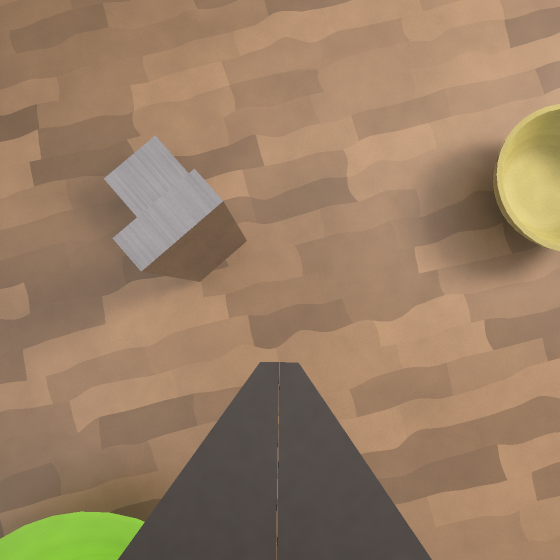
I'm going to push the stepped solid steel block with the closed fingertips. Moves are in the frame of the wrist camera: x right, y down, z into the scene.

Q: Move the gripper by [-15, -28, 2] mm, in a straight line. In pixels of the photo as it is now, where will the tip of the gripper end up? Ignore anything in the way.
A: [240, 297]

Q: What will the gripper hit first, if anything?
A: Nothing

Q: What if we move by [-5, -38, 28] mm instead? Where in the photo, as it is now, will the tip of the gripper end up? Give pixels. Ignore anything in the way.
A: [267, 272]

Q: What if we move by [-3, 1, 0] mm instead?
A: [270, 376]
